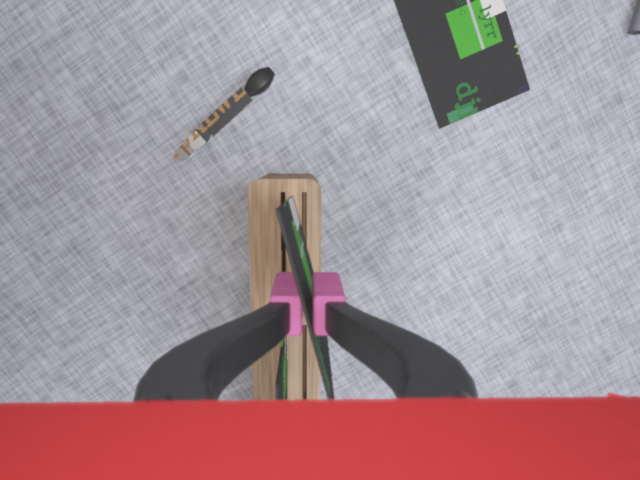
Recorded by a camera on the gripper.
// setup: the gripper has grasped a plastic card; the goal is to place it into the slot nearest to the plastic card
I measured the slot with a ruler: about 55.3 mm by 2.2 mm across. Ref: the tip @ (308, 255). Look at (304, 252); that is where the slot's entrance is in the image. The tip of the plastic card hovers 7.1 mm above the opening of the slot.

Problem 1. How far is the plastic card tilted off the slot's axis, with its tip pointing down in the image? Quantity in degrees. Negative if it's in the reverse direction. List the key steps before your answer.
Tip at (308, 255)
50 mm back along its center line: (307, 282)
If it were straight, that would be at (308, 291)
The difference has a component of 9.1 px up in the image
At about 2.97 px/mm, that's 9.1 / 2.97 = 3.1 mm
Its back end leans asin(3.1 / 50) = 4° that way, so its tip points down in the image
Answer: 4
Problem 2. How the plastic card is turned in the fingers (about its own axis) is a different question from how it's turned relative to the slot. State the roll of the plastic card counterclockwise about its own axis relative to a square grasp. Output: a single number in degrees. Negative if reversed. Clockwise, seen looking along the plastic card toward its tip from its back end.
15
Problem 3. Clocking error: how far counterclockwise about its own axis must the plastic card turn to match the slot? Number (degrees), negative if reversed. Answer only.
-15
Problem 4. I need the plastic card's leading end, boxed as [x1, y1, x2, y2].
[292, 198, 323, 310]
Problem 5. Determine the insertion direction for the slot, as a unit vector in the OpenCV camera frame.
[-0.03, -0.20, 0.98]
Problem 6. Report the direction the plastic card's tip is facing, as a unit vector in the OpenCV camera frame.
[-0.02, -0.14, 0.99]
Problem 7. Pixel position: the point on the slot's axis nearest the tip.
(304, 256)
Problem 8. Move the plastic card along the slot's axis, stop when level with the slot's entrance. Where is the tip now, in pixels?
(308, 251)
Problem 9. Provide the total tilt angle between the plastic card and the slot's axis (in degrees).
4
